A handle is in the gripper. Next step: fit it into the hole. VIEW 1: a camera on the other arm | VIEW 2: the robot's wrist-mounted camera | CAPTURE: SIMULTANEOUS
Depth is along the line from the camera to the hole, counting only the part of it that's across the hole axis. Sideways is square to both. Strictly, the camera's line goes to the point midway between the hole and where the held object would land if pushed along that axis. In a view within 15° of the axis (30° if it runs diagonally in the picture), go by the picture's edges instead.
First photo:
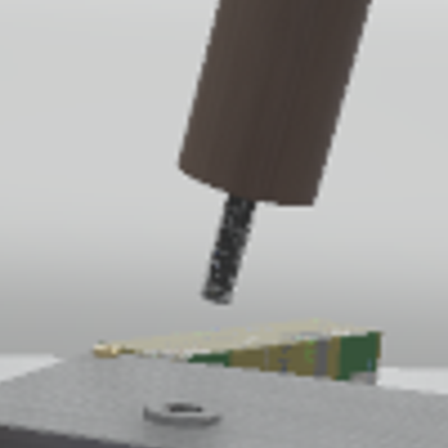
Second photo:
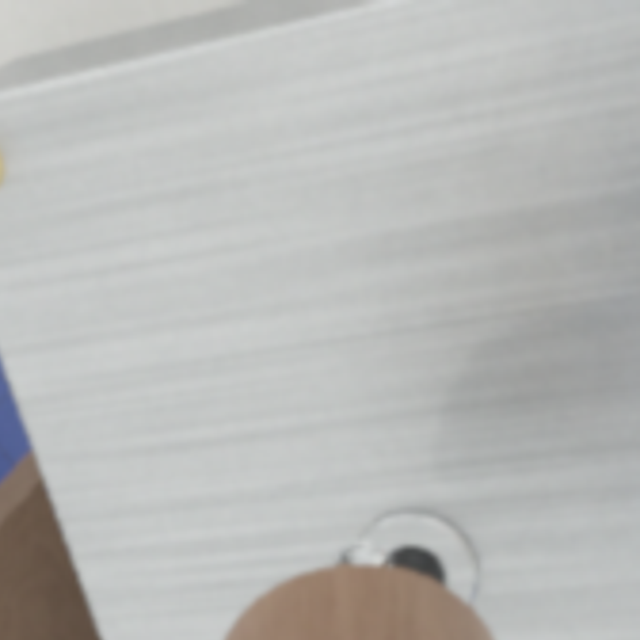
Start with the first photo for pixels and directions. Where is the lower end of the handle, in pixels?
(215, 299)
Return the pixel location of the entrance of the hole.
(183, 407)
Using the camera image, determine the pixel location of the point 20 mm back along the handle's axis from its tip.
(244, 189)
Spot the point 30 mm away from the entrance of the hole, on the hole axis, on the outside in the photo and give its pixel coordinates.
(193, 235)
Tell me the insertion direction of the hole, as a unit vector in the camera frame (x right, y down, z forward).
[-0.05, 0.94, 0.33]
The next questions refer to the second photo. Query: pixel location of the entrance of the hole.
(413, 576)
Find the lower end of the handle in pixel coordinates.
(361, 568)
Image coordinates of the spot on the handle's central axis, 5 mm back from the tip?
(361, 595)
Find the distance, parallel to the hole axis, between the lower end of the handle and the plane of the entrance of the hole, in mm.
18 mm
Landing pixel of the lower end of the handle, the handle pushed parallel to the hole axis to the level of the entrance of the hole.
(404, 486)
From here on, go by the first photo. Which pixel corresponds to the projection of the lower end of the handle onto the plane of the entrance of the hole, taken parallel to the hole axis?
(209, 398)
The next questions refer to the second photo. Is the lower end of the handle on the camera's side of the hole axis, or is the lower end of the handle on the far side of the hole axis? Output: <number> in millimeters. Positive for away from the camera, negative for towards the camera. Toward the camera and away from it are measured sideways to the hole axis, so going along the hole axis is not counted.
-9
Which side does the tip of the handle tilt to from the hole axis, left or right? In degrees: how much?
12.8° left
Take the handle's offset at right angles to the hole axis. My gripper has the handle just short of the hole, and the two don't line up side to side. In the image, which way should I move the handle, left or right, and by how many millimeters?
Right, 5 mm
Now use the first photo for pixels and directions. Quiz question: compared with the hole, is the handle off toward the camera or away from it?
Away from it
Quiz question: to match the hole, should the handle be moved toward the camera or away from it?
Toward it
